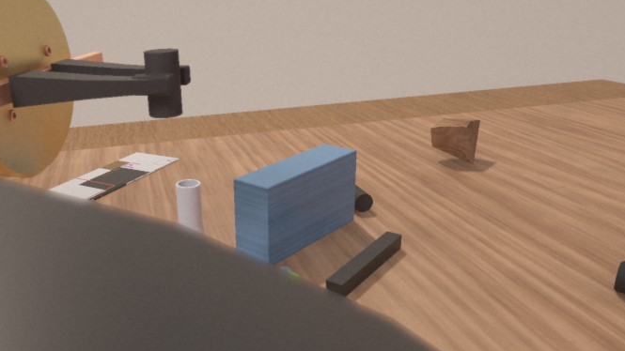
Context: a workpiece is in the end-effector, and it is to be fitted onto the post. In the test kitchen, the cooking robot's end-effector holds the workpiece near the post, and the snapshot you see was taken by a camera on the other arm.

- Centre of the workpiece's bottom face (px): (165,114)
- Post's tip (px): (188,183)
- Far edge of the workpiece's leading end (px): (165,111)
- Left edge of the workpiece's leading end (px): (149,115)
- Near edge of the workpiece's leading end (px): (165,118)
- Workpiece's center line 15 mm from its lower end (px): (163,77)
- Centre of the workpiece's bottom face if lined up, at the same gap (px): (183,115)
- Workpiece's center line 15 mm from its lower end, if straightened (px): (163,77)
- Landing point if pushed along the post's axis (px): (171,182)
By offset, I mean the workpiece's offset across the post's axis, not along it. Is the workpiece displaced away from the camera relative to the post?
Yes
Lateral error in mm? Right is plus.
-7.0 mm
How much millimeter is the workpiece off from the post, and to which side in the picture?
7.0 mm to the left
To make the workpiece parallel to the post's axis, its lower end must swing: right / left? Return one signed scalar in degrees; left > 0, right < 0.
0
